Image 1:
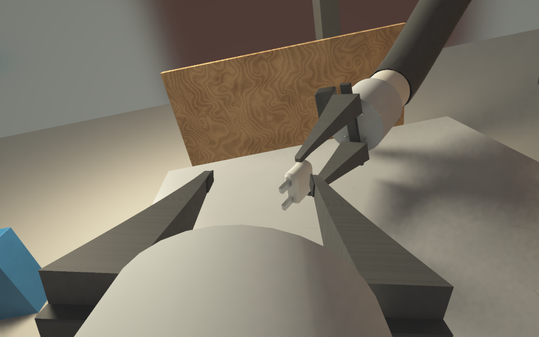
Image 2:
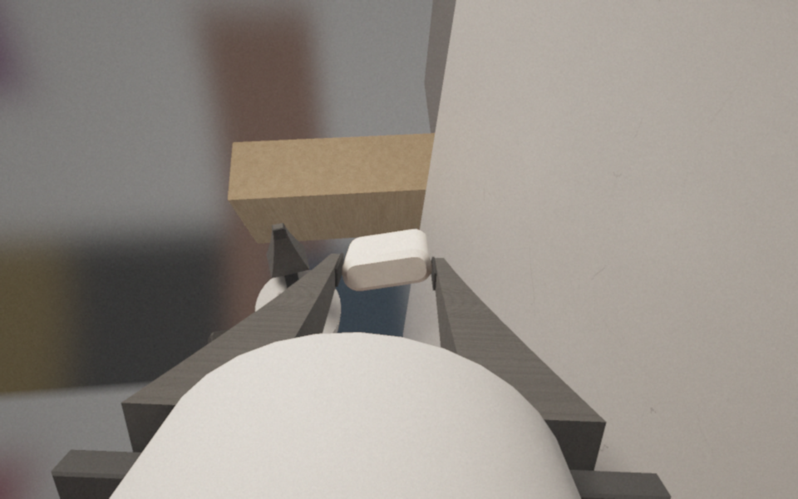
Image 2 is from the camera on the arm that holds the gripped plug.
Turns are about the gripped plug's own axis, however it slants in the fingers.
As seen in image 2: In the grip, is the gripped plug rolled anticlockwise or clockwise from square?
Anticlockwise
